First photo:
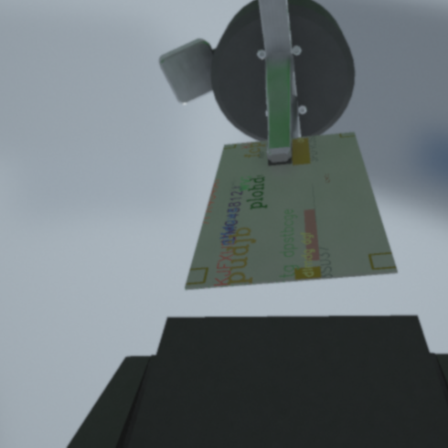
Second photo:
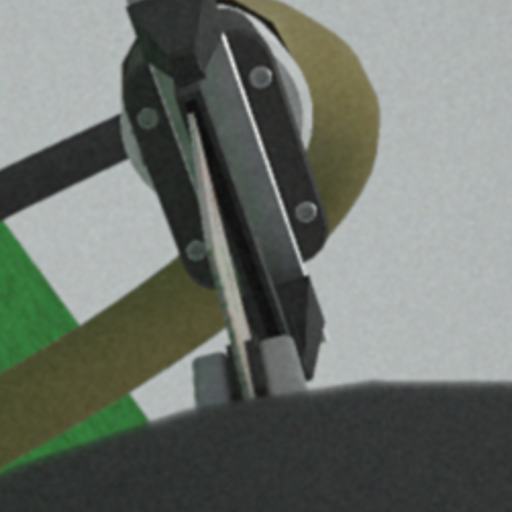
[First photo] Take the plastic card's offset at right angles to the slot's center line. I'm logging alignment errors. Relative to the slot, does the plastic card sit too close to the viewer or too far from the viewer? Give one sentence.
It sits too close to the viewer.
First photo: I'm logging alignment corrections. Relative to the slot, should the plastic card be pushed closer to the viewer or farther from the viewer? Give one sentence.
It should be pushed farther from the viewer.
